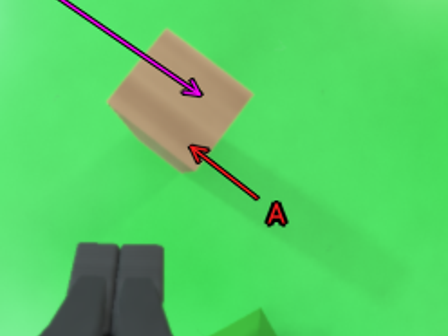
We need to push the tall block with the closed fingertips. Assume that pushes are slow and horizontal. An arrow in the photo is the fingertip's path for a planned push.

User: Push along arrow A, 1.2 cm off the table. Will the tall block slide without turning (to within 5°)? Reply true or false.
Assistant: true
